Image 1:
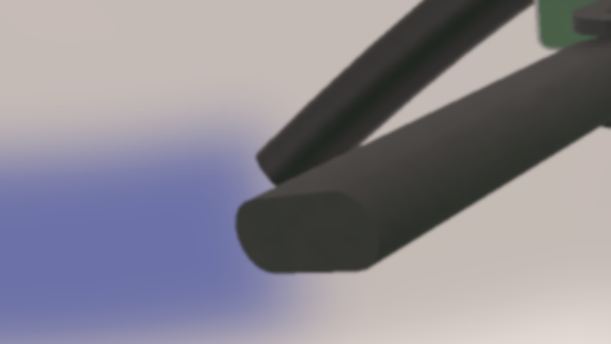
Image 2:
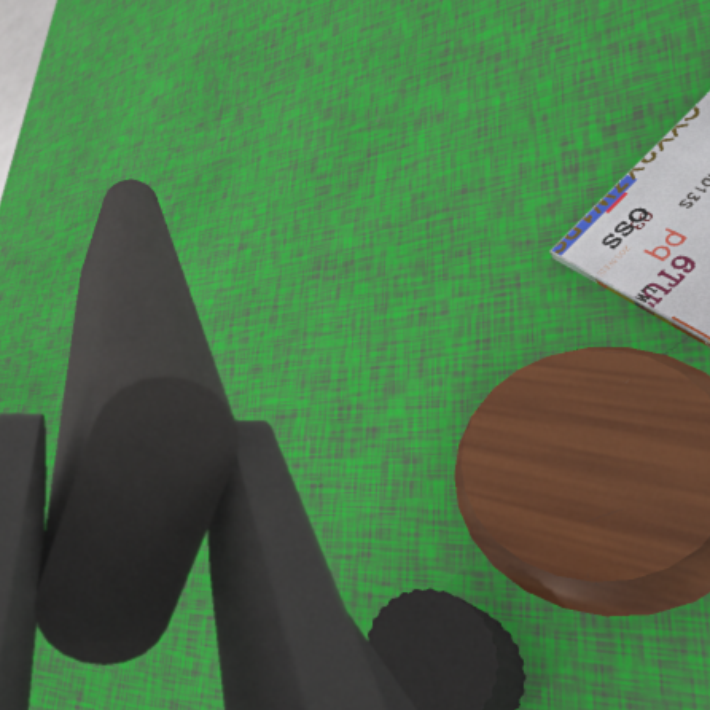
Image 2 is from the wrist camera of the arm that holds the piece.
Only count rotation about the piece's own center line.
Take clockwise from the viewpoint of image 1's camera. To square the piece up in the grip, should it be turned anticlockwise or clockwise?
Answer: clockwise
